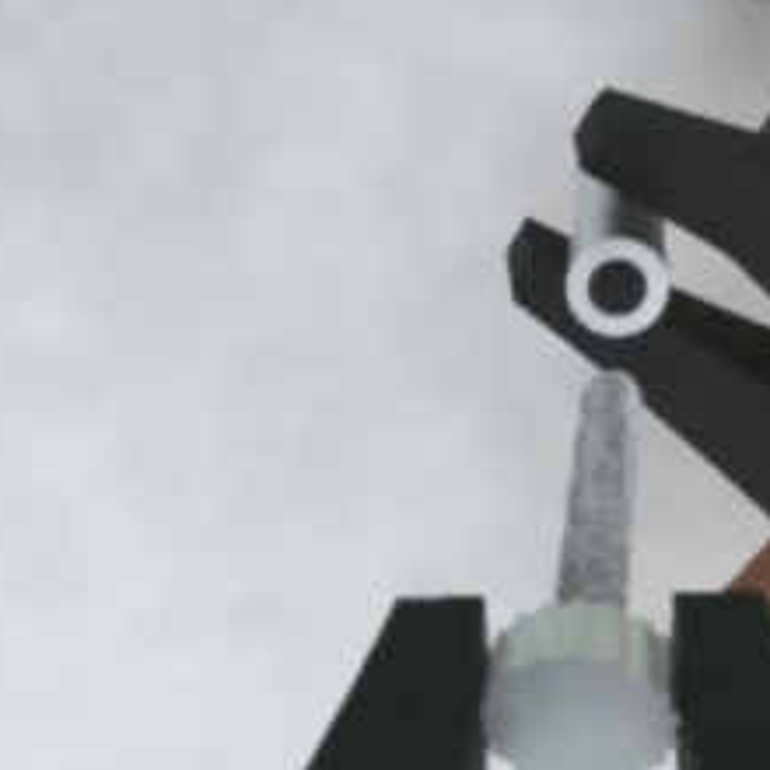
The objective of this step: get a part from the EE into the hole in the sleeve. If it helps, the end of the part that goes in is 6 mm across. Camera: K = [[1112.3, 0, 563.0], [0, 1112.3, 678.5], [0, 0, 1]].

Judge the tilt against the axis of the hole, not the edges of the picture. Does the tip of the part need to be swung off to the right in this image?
No.
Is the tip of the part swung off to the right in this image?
Yes.
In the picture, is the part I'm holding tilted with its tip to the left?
No
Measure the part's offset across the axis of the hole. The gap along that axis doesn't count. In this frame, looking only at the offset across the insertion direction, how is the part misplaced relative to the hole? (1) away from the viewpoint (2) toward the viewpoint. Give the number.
1
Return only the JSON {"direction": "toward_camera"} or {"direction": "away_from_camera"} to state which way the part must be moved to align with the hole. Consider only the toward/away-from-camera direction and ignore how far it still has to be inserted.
{"direction": "toward_camera"}
